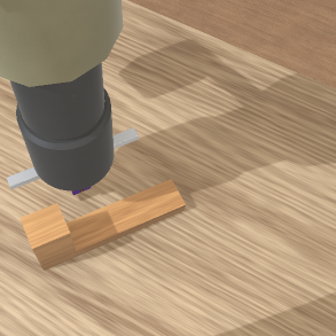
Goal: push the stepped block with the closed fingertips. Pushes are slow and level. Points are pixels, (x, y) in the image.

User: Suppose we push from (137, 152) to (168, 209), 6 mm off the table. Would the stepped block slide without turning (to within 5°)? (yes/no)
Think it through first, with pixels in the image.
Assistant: In the image, it goes mostly down.
The center of mass is at (83, 228). Projected to the push's height, it's at (84, 233).
The push's line passes right of the center of mass.
Pushing down, right of the center of mass, turns it clockwise.
Answer: no
